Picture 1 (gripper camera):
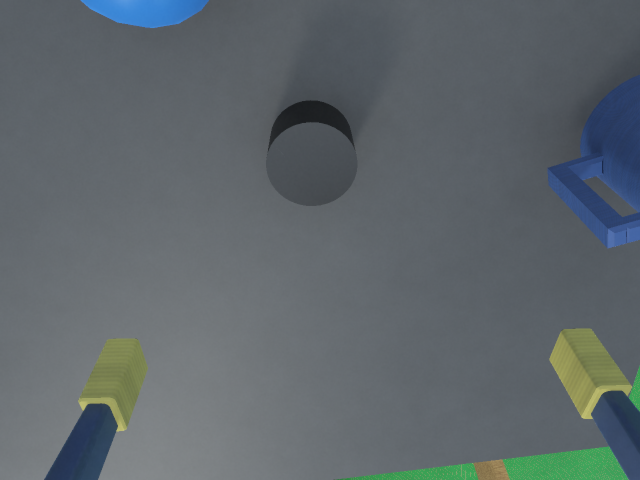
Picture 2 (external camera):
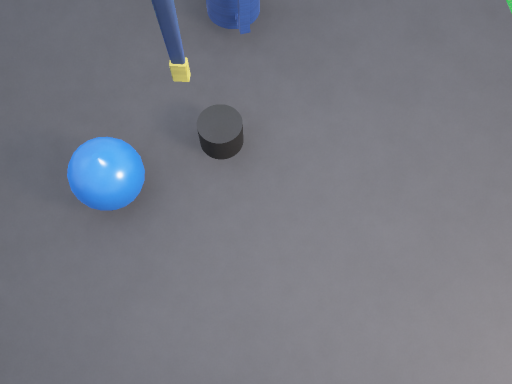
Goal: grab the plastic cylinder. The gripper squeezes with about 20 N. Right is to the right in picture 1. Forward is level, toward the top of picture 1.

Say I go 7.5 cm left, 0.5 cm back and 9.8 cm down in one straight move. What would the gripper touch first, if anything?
Nothing
